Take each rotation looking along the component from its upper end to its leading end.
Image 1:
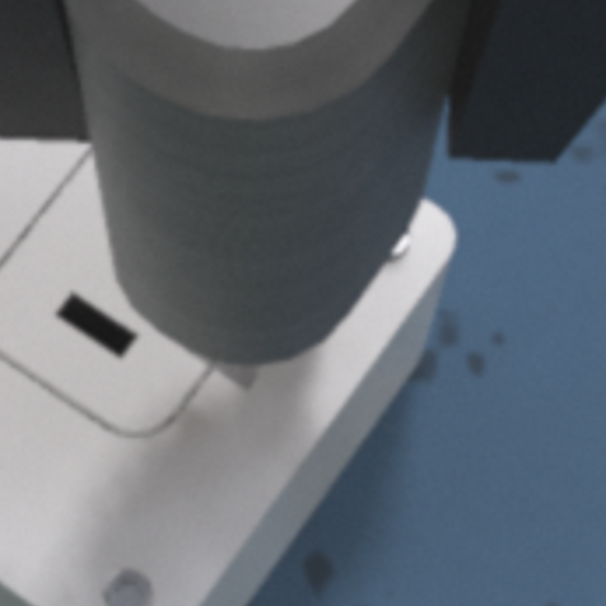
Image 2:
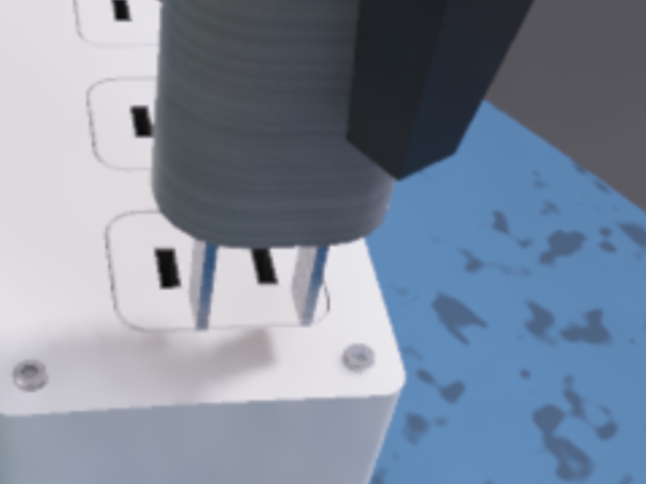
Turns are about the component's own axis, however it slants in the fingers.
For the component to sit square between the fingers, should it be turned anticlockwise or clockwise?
anticlockwise
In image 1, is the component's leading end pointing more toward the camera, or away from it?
away
